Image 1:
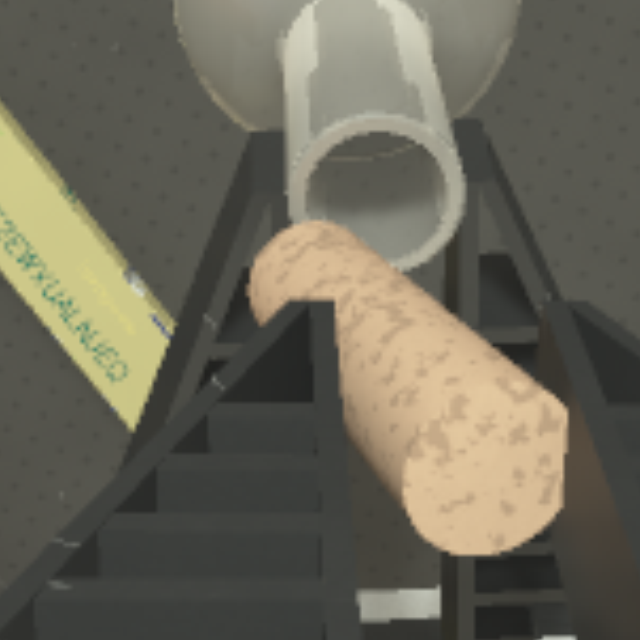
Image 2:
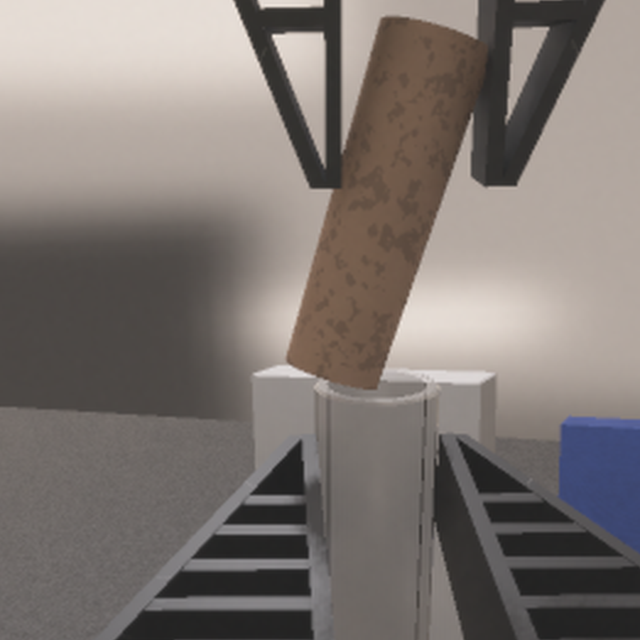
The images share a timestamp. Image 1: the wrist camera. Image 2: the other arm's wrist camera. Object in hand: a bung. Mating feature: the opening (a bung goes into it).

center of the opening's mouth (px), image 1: [376, 198]
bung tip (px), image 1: [311, 283]
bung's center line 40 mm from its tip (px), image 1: [484, 461]
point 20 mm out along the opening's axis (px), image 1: [390, 292]
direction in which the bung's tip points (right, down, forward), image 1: [-0.30, -0.34, 0.89]
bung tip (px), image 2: [331, 373]
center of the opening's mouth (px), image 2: [377, 384]
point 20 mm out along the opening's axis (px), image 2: [379, 234]
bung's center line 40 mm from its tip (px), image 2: [432, 49]
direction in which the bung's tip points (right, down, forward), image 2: [-0.28, 0.93, 0.25]
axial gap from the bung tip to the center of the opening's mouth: 3.5 mm
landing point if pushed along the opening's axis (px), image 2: [331, 399]
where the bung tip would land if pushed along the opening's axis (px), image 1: [310, 267]
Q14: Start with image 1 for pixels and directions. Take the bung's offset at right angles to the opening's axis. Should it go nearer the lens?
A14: Yes
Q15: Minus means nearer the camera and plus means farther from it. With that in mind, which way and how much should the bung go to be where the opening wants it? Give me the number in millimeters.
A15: -6.5 mm
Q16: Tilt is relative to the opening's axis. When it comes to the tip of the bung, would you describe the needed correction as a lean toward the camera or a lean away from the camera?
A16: Toward
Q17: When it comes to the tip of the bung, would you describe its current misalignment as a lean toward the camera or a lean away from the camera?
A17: Away
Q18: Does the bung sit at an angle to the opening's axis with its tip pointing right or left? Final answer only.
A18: left
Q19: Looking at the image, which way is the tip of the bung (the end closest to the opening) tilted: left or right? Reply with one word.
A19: left
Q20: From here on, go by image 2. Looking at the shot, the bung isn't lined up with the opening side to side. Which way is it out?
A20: Left
